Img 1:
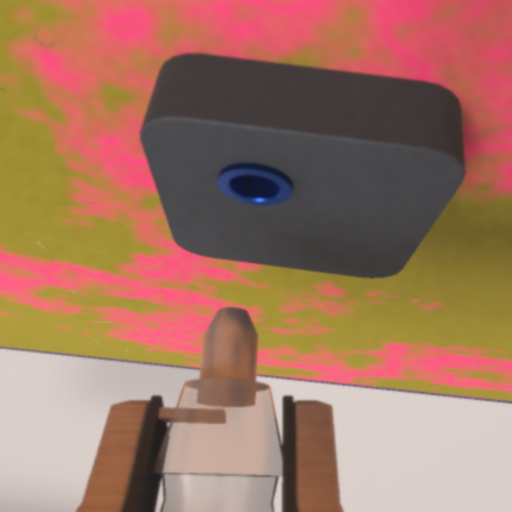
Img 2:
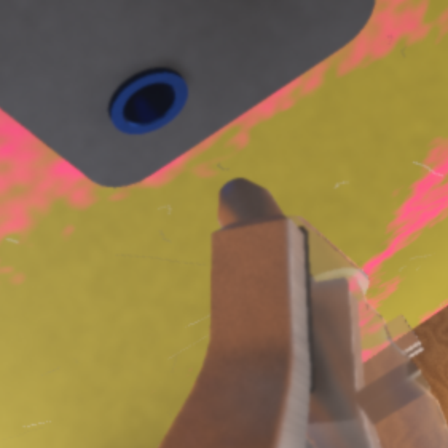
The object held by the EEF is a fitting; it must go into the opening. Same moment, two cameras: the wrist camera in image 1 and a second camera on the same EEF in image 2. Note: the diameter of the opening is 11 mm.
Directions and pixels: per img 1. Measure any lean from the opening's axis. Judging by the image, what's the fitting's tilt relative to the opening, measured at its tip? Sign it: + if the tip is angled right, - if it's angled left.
-6°
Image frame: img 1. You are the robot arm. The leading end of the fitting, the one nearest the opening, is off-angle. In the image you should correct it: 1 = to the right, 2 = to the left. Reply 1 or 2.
1
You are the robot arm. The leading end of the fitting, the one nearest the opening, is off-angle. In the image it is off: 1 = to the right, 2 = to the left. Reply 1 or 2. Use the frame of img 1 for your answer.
2
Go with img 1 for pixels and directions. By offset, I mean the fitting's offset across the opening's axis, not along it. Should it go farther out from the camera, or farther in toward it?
Farther in toward the camera, 5.3 mm.
